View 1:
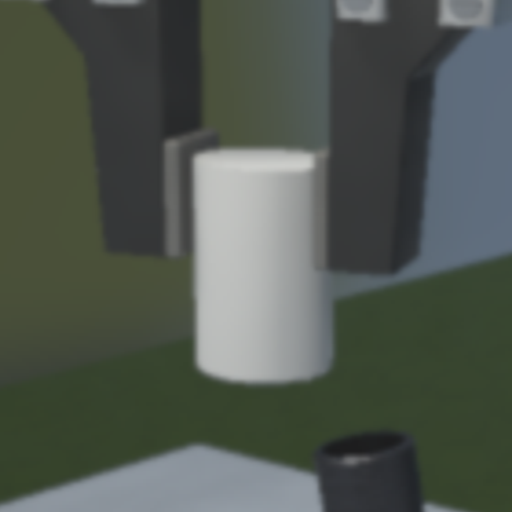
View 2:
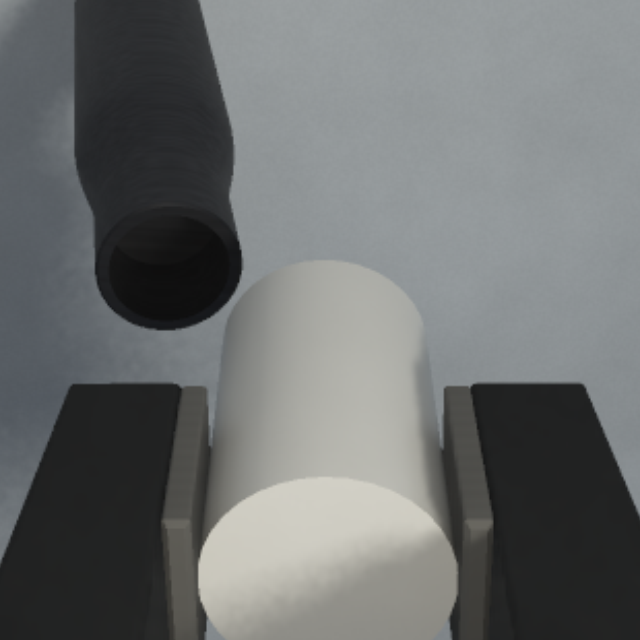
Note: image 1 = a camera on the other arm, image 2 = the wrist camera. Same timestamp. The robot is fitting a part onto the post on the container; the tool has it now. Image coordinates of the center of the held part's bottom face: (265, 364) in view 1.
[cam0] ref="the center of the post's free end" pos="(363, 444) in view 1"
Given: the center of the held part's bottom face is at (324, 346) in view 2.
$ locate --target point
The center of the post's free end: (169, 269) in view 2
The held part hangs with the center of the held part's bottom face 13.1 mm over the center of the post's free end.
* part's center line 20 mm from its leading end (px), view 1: (264, 236)
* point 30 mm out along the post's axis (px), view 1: (333, 252)
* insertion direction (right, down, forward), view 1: [0.11, 0.95, 0.29]
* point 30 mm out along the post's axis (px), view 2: (191, 448)
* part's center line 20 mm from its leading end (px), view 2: (326, 481)
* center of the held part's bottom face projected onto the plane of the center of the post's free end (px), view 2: (304, 278)
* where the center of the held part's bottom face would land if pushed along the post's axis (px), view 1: (279, 445)
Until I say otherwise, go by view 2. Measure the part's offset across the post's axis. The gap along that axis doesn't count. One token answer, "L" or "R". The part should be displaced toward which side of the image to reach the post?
L
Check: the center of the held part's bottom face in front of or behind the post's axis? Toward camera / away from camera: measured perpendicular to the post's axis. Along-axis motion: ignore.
behind
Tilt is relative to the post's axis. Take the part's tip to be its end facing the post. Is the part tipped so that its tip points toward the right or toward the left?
Its tip points toward the right.
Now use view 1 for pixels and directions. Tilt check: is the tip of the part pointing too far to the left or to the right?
left
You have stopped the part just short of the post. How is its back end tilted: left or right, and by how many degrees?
Right, 9°
